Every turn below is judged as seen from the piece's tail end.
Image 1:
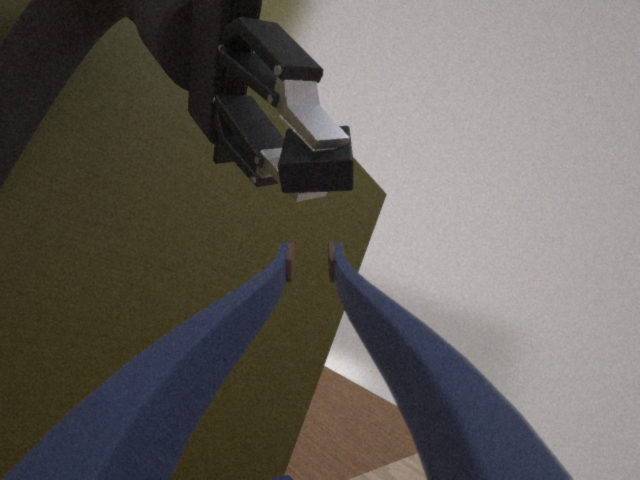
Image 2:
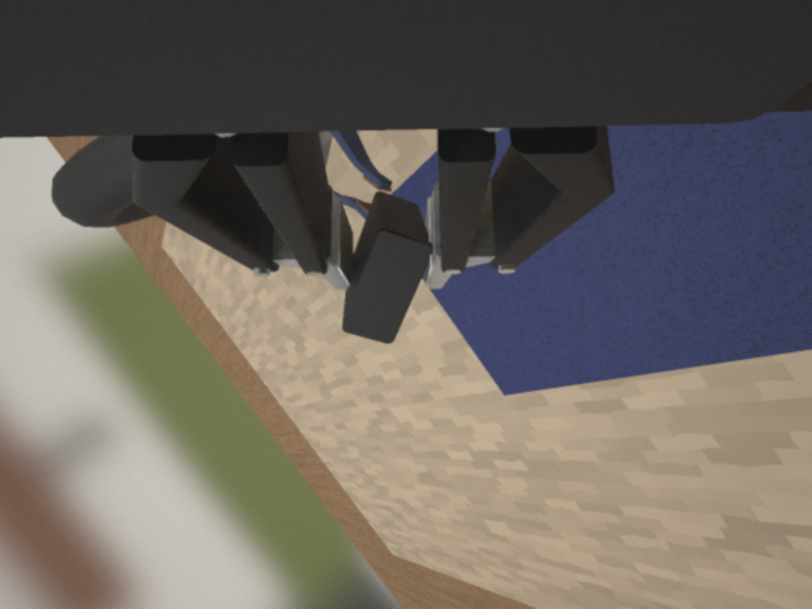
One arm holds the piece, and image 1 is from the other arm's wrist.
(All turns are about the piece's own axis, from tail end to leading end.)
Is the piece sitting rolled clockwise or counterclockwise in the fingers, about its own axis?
Clockwise
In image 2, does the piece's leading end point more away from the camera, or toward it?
Away
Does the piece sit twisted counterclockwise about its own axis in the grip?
No
